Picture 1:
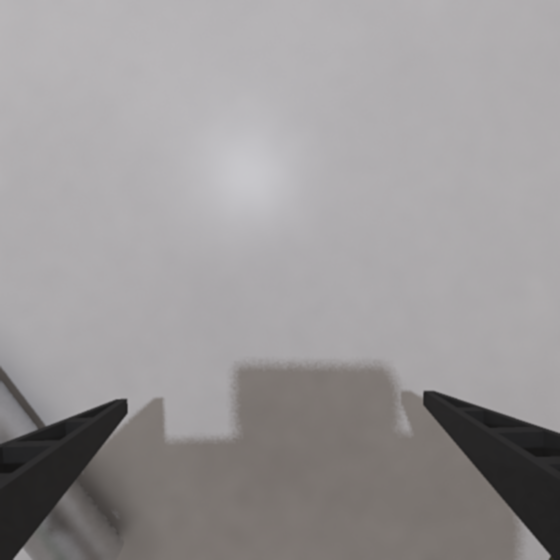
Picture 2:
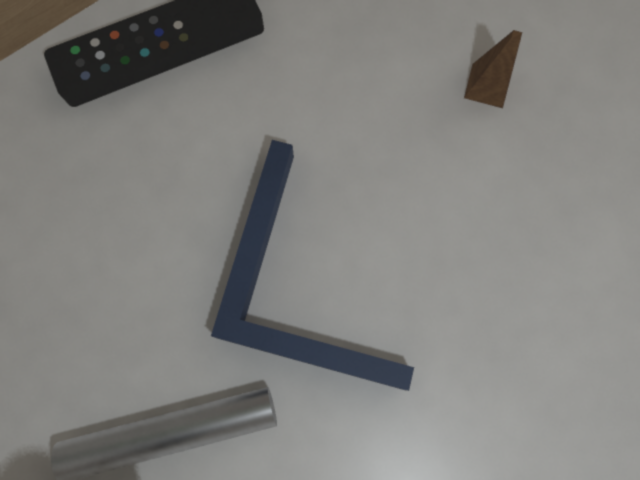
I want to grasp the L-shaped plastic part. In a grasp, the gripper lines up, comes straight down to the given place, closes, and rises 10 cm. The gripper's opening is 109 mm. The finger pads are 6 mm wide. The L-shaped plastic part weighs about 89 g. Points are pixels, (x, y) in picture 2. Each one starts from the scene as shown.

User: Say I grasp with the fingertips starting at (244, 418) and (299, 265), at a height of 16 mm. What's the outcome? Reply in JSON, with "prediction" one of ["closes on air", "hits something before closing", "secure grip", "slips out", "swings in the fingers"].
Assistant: {"prediction": "hits something before closing"}

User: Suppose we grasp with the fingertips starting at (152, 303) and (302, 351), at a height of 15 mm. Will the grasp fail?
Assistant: Yes.

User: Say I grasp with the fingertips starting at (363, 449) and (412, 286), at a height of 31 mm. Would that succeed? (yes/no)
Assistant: no

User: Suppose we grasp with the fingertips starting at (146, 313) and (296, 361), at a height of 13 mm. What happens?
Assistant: A finger hits the L-shaped plastic part on the way in.

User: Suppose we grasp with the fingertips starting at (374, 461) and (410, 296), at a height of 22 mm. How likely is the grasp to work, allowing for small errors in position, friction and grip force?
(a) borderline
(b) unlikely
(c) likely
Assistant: a
